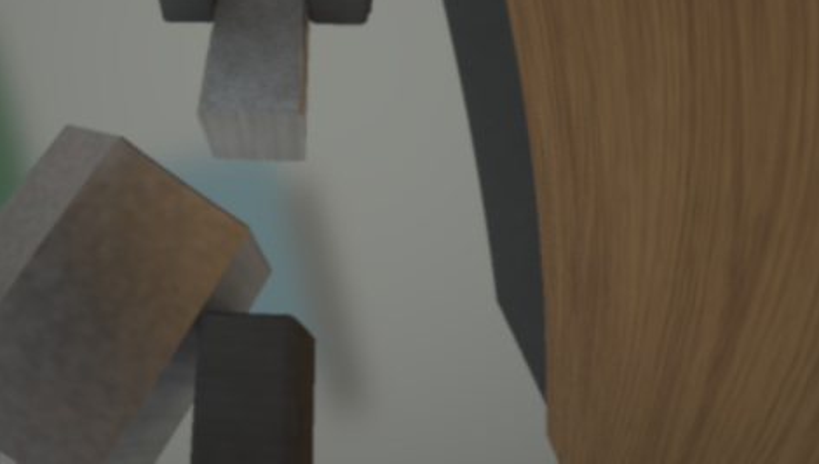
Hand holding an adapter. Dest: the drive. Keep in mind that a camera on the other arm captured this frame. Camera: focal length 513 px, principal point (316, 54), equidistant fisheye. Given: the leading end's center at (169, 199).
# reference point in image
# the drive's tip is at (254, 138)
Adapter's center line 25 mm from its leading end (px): (40, 392)
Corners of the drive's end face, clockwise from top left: (195, 111), (304, 114), (305, 161), (213, 158)
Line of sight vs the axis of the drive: 63 deg
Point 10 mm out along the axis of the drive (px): (247, 214)
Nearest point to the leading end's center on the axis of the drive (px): (246, 225)
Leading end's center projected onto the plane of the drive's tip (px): (184, 106)
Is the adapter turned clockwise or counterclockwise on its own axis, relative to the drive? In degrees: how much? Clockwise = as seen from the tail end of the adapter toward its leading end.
Counterclockwise, 5 deg
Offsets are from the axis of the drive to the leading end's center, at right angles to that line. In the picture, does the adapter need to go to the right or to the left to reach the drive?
It needs to go to the right.
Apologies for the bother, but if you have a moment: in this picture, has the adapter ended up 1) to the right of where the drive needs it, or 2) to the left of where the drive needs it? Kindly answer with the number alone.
2
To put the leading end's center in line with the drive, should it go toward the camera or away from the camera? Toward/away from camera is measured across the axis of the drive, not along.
Away
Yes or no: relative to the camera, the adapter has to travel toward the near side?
No
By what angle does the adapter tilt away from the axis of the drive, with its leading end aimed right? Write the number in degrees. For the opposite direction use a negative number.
+25
